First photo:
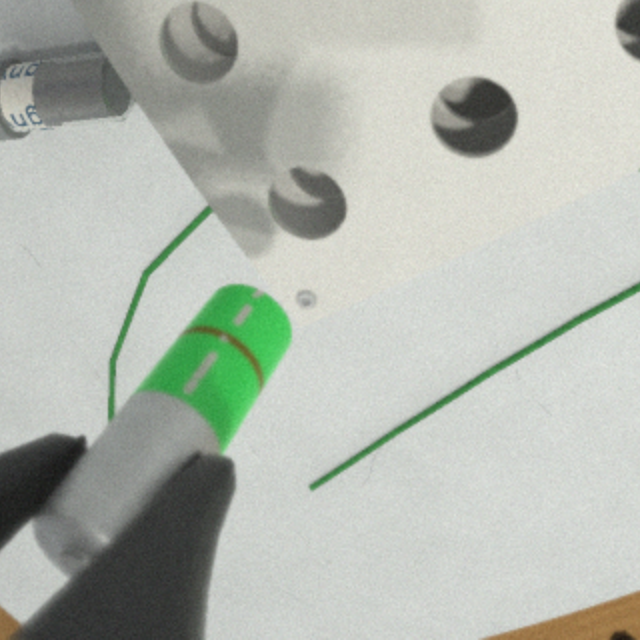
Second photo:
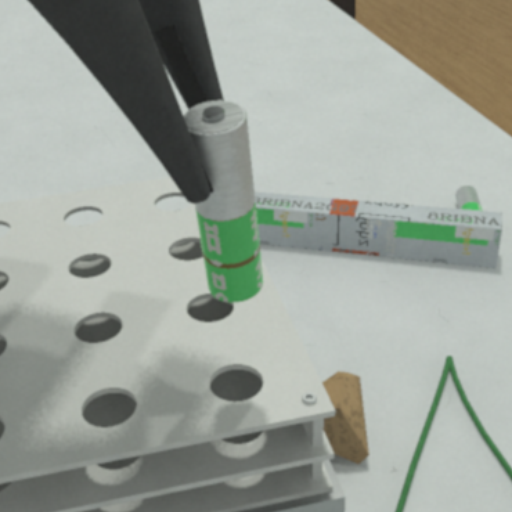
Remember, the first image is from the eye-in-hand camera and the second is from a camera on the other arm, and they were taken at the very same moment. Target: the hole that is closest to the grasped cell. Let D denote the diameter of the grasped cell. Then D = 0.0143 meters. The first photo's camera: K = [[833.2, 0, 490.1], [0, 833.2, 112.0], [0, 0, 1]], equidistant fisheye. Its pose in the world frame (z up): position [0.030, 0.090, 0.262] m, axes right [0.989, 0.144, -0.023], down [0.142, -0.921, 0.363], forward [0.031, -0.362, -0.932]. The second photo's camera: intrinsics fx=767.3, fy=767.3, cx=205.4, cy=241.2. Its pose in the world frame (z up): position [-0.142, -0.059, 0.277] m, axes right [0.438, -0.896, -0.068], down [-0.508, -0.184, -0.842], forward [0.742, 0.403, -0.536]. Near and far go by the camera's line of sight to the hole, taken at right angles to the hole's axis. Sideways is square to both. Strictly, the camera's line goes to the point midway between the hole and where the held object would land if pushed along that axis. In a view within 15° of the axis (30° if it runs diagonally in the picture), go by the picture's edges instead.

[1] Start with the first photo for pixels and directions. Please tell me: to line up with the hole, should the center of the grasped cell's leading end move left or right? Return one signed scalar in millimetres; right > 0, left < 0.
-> +0.3
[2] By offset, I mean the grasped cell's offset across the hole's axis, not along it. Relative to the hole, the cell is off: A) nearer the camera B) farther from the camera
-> B
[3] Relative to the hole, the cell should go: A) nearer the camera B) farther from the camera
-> A
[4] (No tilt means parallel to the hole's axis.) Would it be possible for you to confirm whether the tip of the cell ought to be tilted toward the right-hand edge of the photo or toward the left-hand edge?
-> It ought to be tilted toward the left-hand edge.
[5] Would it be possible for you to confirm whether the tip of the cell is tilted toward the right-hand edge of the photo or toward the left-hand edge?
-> It is tilted toward the right-hand edge.
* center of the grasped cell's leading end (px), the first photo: (250, 321)
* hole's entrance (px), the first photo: (306, 204)
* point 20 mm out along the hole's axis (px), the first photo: (281, 258)
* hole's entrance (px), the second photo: (236, 382)
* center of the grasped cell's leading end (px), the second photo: (235, 284)
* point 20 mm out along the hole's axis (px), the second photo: (232, 327)
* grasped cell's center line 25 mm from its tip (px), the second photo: (225, 207)
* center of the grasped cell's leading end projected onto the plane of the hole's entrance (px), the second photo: (241, 386)
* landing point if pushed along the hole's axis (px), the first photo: (301, 213)
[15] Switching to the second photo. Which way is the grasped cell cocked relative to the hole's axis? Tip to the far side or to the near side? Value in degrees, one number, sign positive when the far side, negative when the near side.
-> +7.5
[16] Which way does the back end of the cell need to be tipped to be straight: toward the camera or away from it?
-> The back end needs to be tipped away from the camera.
